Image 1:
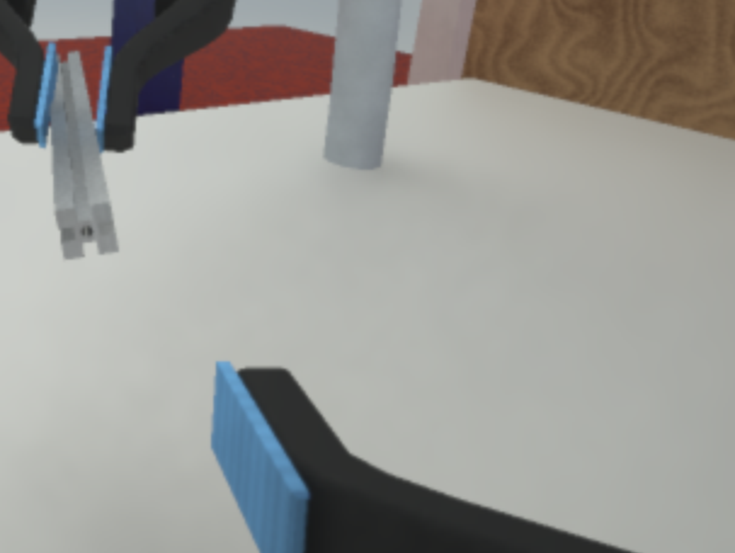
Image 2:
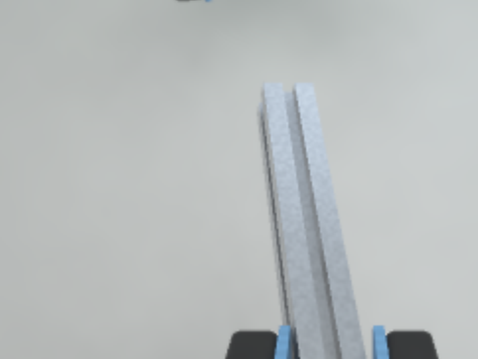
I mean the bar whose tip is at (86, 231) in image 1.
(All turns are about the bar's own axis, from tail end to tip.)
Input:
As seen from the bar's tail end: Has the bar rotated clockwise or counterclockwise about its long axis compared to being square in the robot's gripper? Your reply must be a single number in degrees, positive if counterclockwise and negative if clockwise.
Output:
-13

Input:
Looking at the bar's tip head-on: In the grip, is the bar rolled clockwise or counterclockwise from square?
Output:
Counterclockwise
